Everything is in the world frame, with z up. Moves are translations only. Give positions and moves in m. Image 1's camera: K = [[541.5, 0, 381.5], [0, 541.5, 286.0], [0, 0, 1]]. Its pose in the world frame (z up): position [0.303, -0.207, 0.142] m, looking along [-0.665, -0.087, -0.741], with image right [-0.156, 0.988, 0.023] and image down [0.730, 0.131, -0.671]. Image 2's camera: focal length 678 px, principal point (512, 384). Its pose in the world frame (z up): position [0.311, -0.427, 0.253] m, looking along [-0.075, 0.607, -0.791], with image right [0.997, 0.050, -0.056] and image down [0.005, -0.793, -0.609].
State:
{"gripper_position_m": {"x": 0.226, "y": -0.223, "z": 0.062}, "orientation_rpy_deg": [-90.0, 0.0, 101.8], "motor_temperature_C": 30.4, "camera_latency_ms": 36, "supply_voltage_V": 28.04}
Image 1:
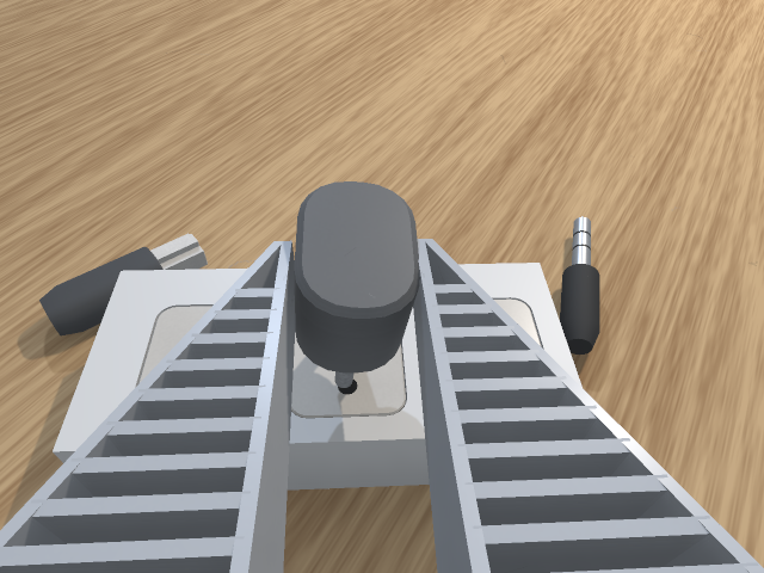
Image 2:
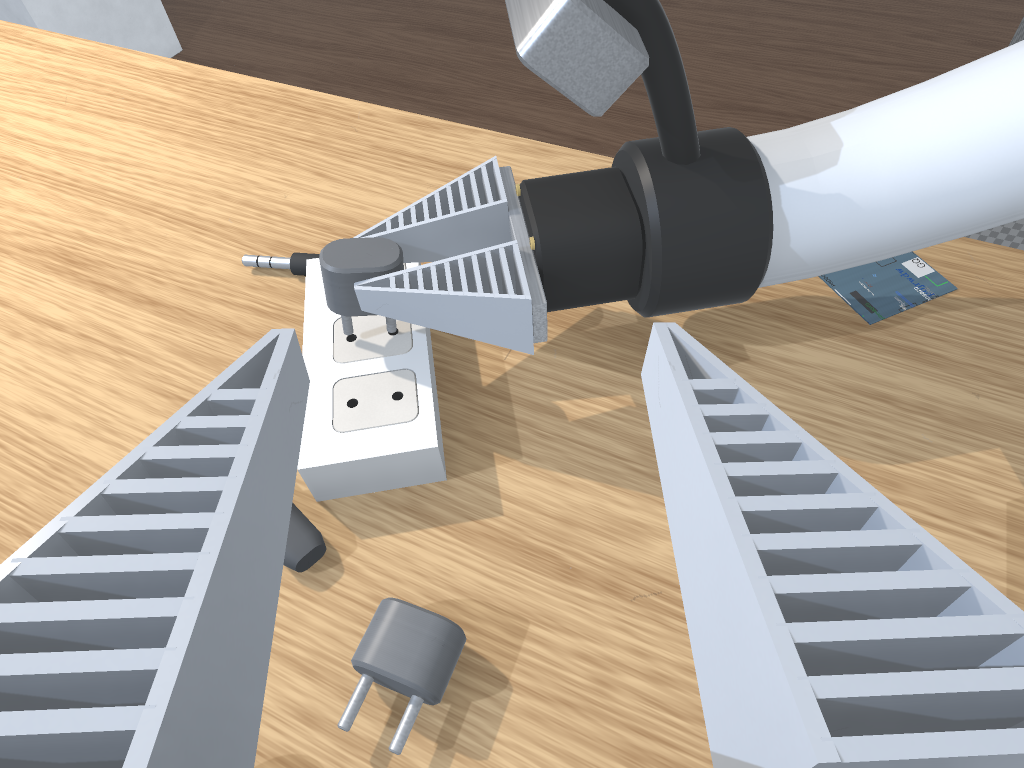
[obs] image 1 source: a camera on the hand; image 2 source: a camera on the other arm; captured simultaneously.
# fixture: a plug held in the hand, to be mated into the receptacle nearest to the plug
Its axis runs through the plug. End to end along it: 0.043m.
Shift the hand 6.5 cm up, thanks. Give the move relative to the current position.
{"x": 0.000, "y": 0.000, "z": 0.065}
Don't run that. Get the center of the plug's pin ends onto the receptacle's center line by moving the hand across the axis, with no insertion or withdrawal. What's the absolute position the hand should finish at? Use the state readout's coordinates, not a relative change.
{"x": 0.226, "y": -0.222, "z": 0.062}
